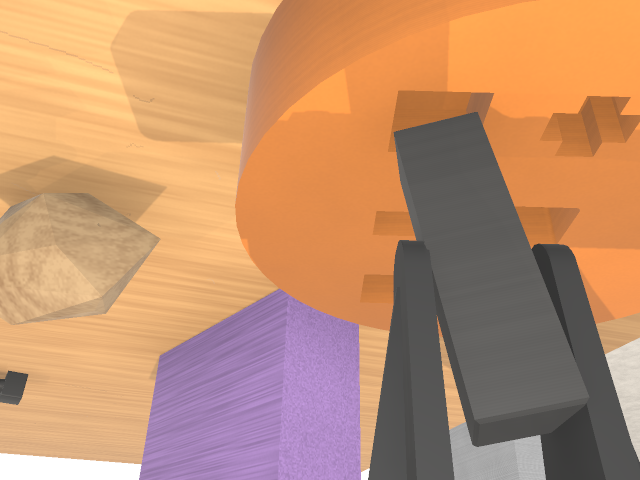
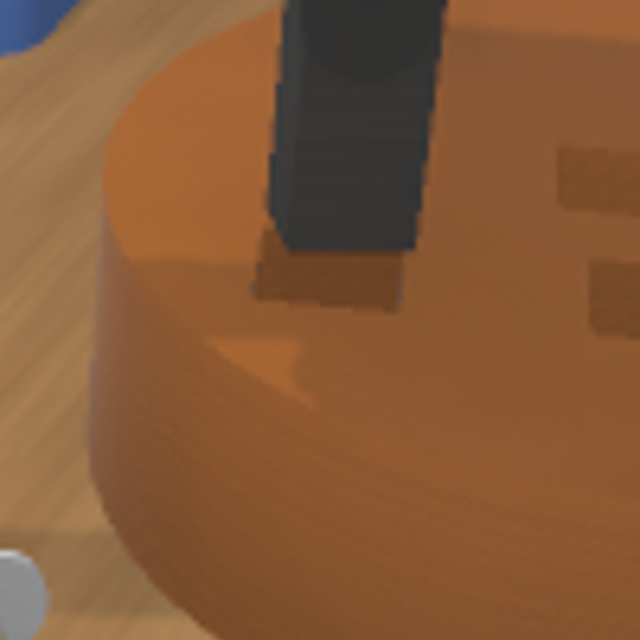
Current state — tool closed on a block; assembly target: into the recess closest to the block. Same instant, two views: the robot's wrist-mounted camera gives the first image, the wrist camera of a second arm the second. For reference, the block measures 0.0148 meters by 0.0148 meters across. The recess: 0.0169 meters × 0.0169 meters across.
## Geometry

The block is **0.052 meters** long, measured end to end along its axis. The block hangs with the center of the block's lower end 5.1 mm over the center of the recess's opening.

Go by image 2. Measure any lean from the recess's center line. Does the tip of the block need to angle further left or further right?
Further left

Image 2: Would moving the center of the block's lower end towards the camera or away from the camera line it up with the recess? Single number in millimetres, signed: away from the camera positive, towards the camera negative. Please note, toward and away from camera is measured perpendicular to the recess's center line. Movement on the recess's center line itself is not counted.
0.7

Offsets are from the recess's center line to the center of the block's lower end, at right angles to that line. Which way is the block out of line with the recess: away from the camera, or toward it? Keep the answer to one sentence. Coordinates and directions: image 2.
It is out of line toward the camera.

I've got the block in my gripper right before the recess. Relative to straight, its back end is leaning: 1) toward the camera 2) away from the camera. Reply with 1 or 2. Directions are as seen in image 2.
2

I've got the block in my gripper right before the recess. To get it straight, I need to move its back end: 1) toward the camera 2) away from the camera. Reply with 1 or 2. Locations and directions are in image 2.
1

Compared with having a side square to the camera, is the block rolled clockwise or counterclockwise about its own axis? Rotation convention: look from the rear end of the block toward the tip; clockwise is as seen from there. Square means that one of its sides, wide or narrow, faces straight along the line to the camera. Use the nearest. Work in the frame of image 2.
counterclockwise

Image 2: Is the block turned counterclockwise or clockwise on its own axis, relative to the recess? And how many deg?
12 degrees counterclockwise

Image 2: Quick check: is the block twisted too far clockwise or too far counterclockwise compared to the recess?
counterclockwise

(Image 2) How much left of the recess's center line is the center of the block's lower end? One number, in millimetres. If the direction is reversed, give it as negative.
-0.4

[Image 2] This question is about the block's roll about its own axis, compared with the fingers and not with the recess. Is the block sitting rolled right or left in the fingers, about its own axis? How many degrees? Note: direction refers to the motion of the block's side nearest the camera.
12 degrees right
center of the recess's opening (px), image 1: (437, 124)
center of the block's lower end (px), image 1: (435, 146)
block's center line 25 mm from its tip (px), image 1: (473, 262)
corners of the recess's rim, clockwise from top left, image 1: (398, 90), (494, 92), (472, 154), (387, 151)
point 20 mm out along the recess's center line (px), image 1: (446, 212)
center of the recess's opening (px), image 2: (330, 269)
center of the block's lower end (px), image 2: (338, 232)
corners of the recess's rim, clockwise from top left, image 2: (262, 227), (405, 241), (400, 313), (251, 298)
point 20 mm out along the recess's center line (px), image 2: (352, 105)
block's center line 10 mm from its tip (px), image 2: (348, 144)
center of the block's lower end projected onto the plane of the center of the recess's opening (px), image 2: (333, 272)
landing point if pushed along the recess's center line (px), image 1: (433, 125)
